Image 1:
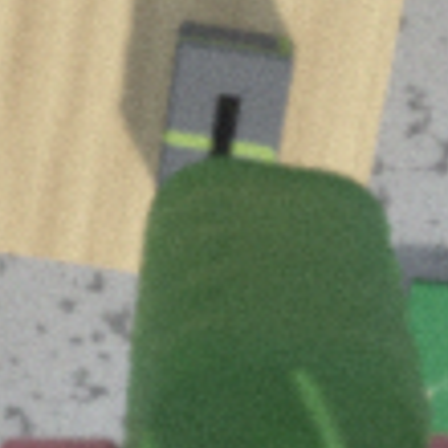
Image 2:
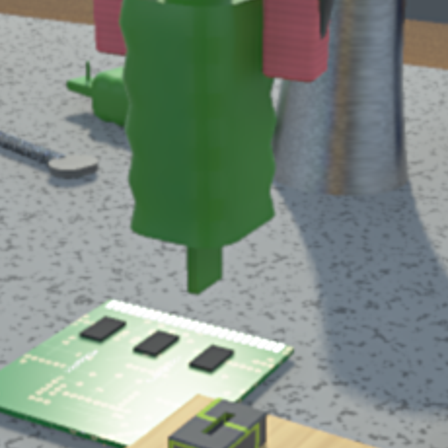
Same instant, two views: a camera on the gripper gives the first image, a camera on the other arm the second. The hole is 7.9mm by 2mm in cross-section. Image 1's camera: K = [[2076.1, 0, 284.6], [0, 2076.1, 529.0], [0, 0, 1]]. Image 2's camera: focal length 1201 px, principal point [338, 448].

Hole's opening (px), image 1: [222, 139]
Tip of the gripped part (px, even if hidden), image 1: [255, 248]
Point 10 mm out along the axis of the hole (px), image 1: [220, 180]
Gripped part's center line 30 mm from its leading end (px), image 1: [267, 425]
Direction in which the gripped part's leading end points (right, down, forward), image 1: [-0.04, -0.48, 0.87]
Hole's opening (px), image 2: [218, 423]
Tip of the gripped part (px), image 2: [205, 285]
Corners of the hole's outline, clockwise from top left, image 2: [200, 432], [225, 411], [236, 414], [211, 435]
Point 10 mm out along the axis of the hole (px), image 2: [219, 368]
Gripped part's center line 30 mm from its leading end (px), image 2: [201, 86]
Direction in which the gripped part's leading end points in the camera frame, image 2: [-0.04, 0.85, 0.52]
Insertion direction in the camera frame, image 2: [-0.07, 0.85, 0.52]
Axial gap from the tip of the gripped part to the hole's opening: 23.3 mm
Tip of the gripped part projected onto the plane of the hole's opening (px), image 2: [203, 418]
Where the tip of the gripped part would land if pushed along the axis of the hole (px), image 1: [256, 145]

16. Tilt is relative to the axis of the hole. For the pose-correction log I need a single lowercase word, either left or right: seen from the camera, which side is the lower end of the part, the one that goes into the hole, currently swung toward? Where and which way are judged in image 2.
right

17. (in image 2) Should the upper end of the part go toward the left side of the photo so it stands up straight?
No

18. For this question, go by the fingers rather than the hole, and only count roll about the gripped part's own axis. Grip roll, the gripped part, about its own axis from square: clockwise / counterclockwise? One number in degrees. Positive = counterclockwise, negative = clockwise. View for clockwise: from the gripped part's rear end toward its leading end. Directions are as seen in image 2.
-8

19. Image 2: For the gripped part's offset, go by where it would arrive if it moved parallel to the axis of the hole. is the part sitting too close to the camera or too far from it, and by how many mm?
too far from the camera, 1.5 mm

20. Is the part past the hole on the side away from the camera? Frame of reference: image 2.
Yes

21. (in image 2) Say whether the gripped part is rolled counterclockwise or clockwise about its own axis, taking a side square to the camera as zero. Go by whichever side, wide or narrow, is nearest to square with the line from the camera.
Clockwise
